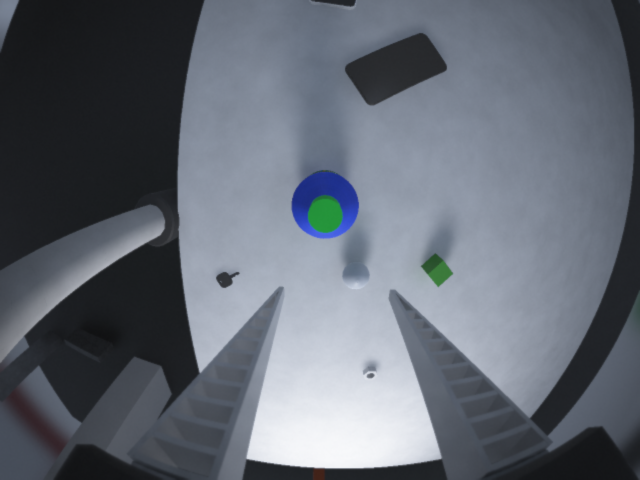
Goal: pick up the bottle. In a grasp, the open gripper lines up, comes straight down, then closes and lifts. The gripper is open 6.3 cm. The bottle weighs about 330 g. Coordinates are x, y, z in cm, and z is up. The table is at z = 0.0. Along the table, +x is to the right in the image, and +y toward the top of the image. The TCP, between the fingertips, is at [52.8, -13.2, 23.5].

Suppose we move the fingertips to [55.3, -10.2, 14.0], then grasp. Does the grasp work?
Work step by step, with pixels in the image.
Open fingertips: [326, 211] and [394, 214]
Their height above the table: 14.0 cm
Way in: a finger hits the bottle at [326, 221].
Answer: No.

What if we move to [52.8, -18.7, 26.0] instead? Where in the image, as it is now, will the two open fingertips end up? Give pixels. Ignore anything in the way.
[285, 384] and [385, 385]

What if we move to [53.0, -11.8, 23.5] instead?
[287, 269] and [396, 272]
